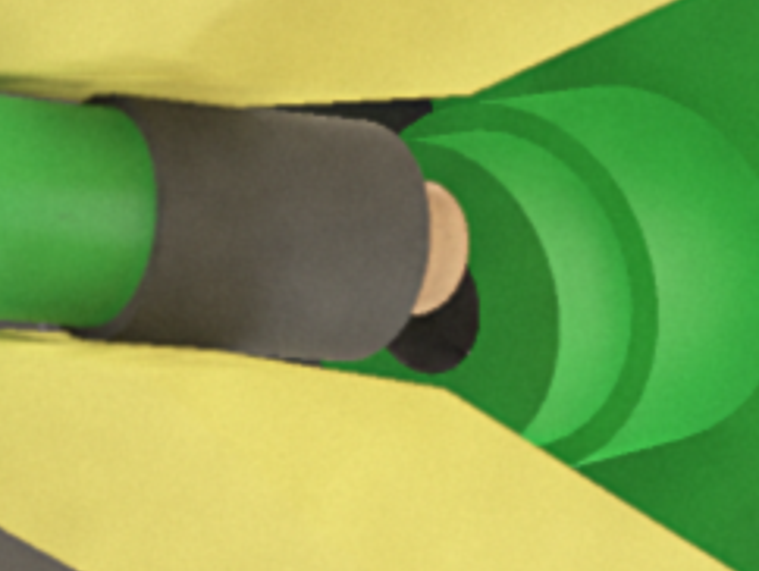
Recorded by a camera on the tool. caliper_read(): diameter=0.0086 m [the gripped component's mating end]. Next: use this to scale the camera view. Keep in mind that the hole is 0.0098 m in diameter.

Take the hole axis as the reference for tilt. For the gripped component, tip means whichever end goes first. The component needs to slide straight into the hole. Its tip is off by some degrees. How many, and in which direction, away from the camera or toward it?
5 degrees, toward the camera.
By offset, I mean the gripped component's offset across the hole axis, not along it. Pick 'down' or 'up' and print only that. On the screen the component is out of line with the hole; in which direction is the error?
up
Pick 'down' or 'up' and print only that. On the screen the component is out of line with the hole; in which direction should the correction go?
down
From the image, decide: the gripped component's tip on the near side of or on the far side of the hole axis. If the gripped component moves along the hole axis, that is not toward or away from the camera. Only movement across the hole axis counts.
Near side
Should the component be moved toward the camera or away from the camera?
away from the camera
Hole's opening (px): (421, 302)
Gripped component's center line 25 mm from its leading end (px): (83, 215)
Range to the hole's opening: 13.8 cm
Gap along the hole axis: 7 mm
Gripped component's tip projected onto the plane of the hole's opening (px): (504, 233)
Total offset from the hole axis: 9 mm
